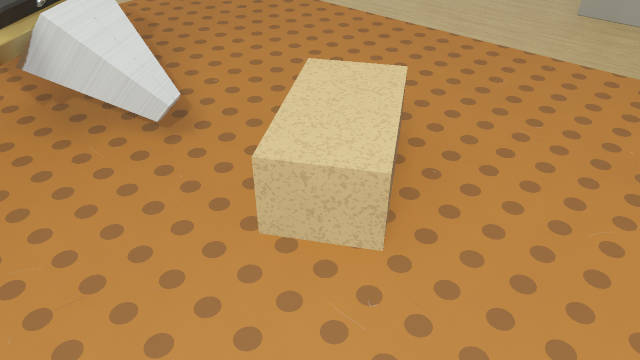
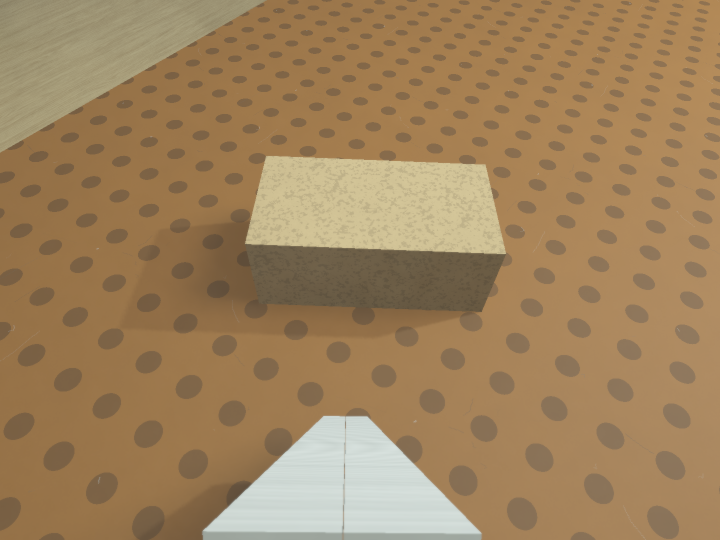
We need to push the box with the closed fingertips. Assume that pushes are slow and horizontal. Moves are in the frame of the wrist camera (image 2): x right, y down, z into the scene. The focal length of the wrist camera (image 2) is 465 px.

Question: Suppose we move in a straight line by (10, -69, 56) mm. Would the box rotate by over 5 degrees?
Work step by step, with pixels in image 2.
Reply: The push goes from (345, 433) to (372, 234).
In image 2, it goes mostly up.
The center of mass is at (373, 233). Projected to the push's height, it's at (373, 228).
The push's line passes through the center of mass.
Pushing up, through the center of mass, slides it with almost no turn.
Answer: No
